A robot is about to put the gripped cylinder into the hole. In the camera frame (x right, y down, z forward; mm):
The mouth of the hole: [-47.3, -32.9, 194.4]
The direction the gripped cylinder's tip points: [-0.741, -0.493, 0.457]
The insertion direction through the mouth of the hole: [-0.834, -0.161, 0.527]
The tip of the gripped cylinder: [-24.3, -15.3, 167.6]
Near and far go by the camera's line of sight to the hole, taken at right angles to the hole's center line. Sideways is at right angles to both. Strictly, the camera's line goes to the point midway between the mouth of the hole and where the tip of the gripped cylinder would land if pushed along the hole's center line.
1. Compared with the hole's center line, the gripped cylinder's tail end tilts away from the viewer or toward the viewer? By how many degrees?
0°

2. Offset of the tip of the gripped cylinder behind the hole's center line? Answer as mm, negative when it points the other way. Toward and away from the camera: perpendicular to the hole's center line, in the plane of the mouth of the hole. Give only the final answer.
-10.6

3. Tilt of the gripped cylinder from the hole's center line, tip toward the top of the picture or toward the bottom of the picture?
up

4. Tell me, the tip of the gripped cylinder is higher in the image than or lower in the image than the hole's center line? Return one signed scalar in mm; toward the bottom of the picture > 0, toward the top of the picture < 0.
+11.6
